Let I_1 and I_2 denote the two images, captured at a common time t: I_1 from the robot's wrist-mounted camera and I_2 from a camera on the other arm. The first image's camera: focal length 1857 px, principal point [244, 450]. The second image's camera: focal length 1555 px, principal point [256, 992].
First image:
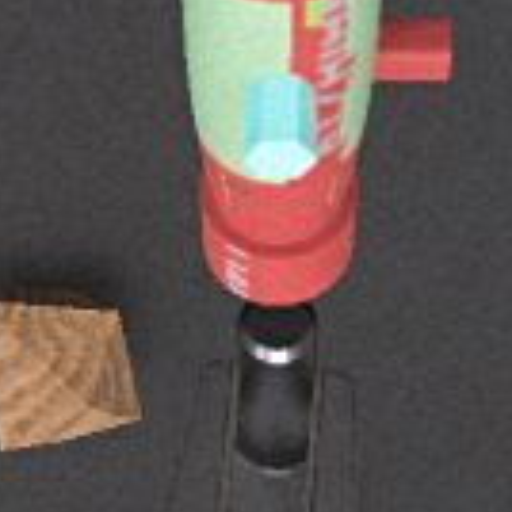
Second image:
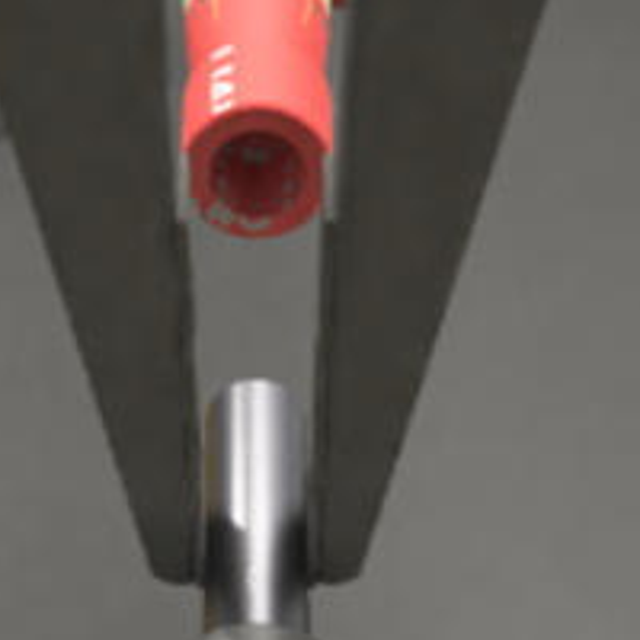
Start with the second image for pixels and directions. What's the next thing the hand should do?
Move the held part 3.7 mm away from the camera. Then slide it straight on.
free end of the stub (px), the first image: [277, 321]
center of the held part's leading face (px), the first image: [278, 238]
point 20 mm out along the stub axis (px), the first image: [278, 225]
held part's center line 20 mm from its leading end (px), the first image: [279, 114]
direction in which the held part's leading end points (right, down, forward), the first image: [0.01, 0.38, 0.92]
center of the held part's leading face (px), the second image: [257, 175]
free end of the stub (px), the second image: [255, 411]
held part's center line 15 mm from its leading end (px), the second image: [257, 66]
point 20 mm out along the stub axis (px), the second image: [254, 244]
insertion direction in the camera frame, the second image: [0.00, 0.90, -0.43]
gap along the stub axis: 24.2 mm
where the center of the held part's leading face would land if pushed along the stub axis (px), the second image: [258, 377]
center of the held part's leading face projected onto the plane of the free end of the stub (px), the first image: [277, 354]
